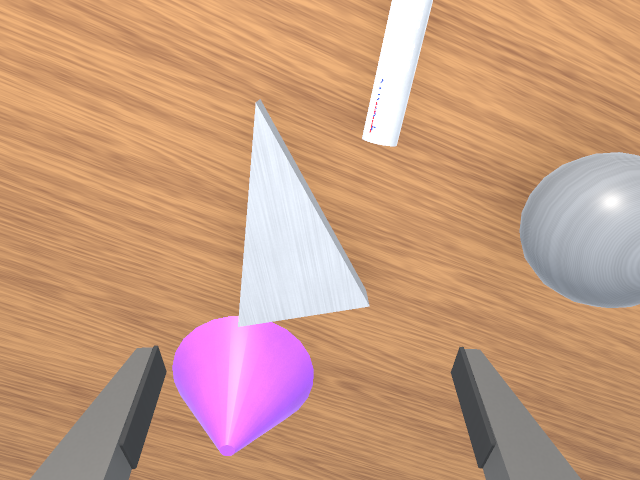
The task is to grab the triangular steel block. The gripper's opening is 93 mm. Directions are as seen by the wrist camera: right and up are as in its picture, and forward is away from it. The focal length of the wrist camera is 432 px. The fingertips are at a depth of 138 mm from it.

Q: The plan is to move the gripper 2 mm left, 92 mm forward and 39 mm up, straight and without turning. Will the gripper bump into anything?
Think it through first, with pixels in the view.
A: Path of the gripper's tip: (309, 358) to (310, 237)
Height above the table: 93 mm to -8 mm
After 91 mm, a finger hits the table at (220, 253).
Answer: Yes
